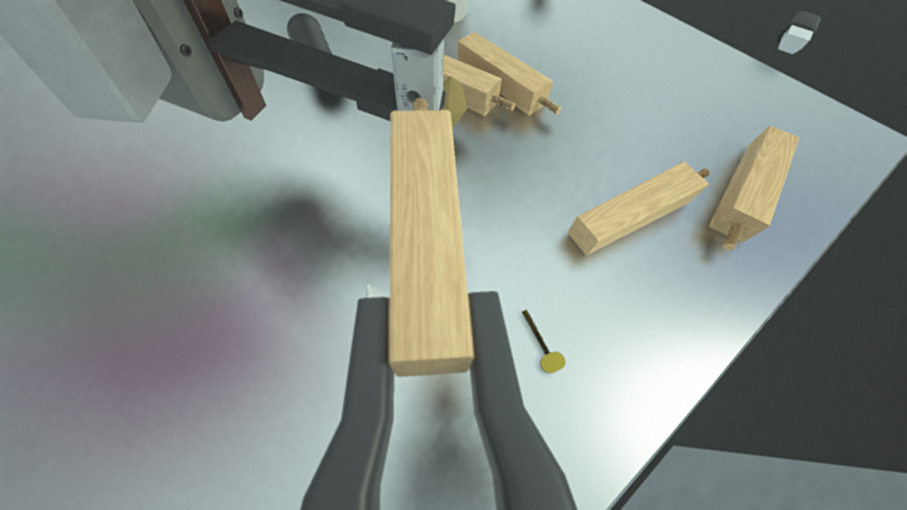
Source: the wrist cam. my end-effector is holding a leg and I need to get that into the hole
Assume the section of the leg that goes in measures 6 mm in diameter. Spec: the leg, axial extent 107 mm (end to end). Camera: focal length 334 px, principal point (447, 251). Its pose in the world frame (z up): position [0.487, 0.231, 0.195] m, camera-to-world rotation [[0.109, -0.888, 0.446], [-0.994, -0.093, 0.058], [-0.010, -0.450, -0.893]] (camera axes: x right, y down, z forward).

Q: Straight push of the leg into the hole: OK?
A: Not yet. Tilt the leg's rear end 10° left and 3° to the far side, pivoting on its tip. Shift the leg 3.5 mm left and 1.1 mm to the near side. Then push it straight in.
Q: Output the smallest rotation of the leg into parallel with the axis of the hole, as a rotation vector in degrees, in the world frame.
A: [-1, 0, -10]
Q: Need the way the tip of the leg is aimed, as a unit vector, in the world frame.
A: [0.98, 0.18, -0.06]
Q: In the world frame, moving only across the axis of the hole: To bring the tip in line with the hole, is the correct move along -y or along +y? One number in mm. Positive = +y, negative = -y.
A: 3.0
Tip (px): (420, 104)
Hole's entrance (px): (413, 97)
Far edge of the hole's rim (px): (411, 104)
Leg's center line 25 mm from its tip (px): (422, 146)
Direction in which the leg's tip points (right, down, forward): [-0.07, -0.86, 0.50]
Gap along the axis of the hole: 1.2 mm
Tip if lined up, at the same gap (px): (412, 99)
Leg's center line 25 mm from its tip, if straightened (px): (410, 145)
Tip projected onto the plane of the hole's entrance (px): (420, 102)
